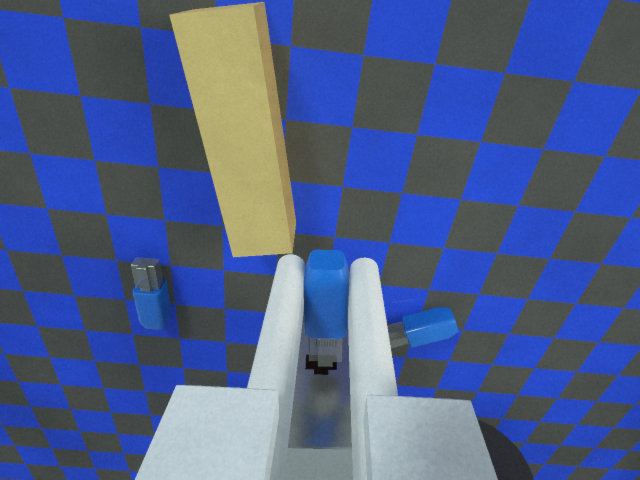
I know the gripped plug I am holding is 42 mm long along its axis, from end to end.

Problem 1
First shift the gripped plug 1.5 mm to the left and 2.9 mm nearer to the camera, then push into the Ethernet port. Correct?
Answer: Not yet. That move goes the wrong way. Shift the gripped plug 1.5 mm to the left and 2.9 mm further from the camera. Then push it straight in.

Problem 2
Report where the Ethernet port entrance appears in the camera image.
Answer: [321, 362]

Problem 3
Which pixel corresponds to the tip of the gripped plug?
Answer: [325, 354]

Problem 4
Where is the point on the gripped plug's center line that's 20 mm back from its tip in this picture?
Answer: [326, 313]

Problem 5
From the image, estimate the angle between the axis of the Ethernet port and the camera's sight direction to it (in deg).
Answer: 39

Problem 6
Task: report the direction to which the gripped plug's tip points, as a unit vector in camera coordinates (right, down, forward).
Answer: [0.00, 0.85, 0.53]

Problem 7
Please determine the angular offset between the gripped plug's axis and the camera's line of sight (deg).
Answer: 42

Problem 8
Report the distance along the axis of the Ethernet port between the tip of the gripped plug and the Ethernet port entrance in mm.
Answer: 7.7 mm

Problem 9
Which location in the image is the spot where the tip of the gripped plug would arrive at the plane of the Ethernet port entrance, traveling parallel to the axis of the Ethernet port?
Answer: [325, 368]
